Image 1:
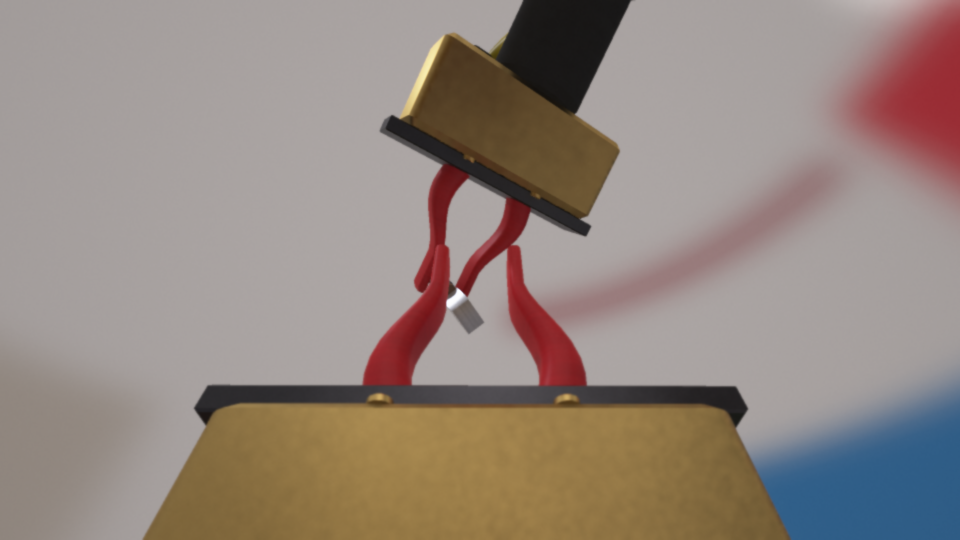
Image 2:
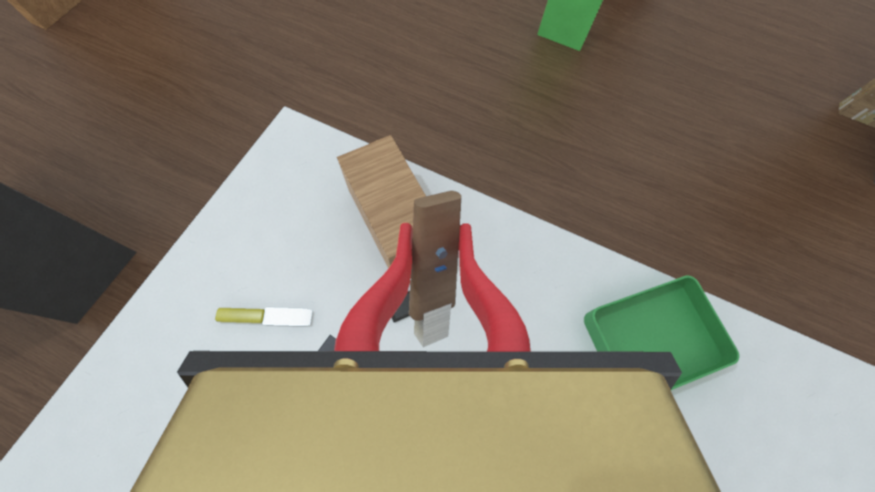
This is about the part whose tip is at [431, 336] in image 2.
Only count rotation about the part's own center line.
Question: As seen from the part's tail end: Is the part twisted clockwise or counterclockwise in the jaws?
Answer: Counterclockwise

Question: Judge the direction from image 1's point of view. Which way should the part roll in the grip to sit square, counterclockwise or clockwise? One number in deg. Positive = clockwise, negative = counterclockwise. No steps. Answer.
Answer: -31

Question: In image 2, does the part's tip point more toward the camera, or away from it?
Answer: Away
